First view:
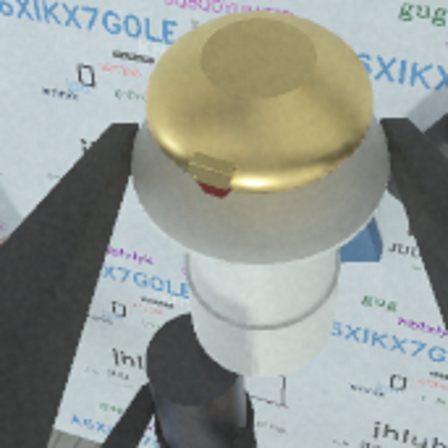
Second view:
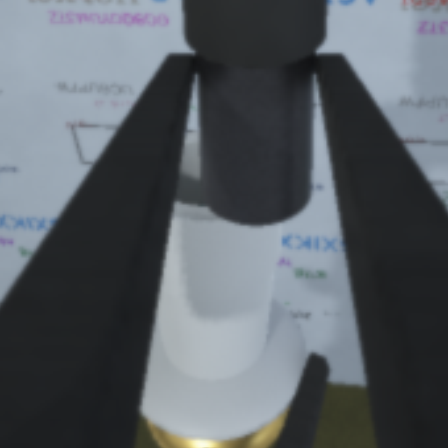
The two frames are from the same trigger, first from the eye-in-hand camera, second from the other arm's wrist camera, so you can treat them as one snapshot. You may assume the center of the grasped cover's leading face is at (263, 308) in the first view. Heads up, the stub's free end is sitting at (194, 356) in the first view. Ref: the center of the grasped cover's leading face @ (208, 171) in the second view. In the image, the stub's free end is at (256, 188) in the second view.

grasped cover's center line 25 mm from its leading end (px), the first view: (262, 242)
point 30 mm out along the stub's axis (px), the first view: (181, 281)
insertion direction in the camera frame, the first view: [0.01, 0.70, 0.71]
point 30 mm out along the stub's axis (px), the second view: (258, 311)
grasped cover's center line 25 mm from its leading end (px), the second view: (212, 267)
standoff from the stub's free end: 6.0 mm
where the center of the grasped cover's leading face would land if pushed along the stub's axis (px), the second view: (207, 146)
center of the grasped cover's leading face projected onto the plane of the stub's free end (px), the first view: (263, 322)

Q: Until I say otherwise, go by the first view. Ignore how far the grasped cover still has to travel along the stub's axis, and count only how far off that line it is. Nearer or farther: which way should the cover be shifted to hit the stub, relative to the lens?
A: Nearer
